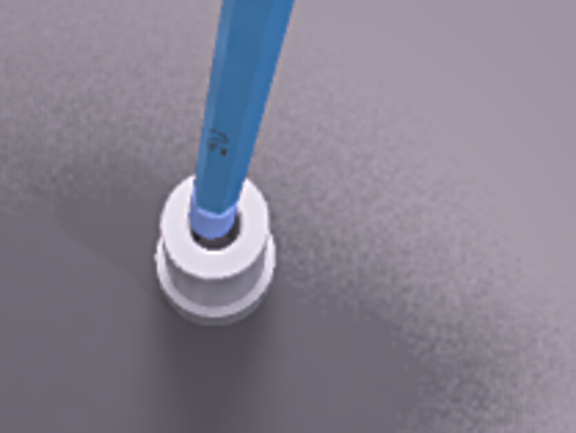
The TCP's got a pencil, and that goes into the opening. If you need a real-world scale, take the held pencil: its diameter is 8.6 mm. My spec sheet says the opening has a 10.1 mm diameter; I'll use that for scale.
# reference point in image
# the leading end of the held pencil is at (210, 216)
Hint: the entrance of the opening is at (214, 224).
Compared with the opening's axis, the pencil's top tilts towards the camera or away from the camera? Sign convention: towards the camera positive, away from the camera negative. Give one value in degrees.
-1
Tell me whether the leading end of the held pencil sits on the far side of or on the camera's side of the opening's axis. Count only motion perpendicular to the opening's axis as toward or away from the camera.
camera's side
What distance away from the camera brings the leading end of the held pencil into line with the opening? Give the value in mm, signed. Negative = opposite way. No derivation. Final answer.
+2.7
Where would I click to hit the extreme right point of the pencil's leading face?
(228, 216)
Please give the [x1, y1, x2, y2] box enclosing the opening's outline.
[189, 198, 240, 250]
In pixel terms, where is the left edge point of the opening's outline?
(189, 225)
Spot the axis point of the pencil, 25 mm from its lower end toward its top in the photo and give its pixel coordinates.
(221, 169)
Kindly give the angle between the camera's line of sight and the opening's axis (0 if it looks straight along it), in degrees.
16
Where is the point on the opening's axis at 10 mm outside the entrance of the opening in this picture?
(214, 209)
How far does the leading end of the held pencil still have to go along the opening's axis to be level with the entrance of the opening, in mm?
14.8 mm
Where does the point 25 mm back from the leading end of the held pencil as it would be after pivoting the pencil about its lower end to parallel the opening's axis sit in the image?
(209, 172)
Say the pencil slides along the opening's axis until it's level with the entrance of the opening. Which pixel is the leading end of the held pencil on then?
(211, 238)
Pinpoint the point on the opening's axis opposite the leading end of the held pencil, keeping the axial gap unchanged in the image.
(214, 201)
